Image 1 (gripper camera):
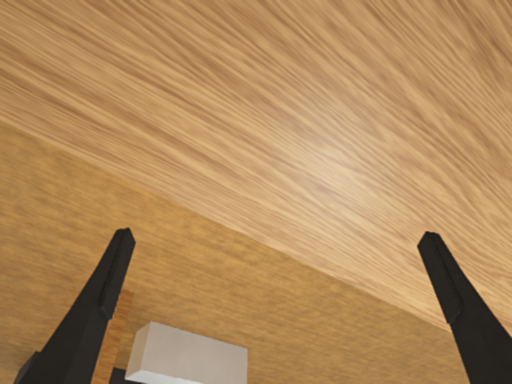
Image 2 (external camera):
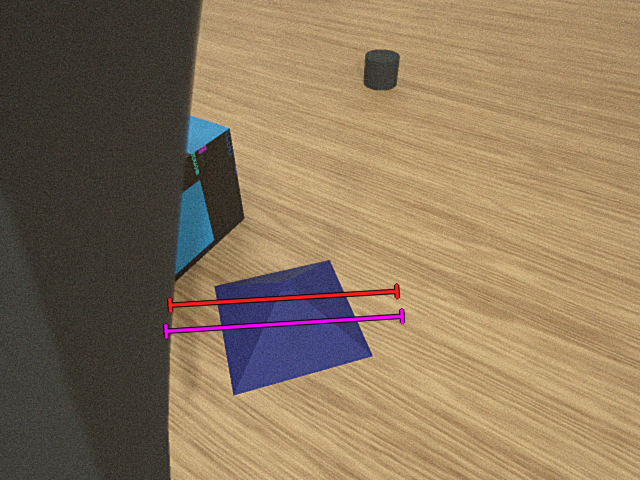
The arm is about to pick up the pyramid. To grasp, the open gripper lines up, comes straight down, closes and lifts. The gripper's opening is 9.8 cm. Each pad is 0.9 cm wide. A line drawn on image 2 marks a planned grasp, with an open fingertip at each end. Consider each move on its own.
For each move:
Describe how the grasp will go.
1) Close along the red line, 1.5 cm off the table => It slips out of the fingers as they lift.
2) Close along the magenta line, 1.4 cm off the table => It slips out of the fingers as they lift.
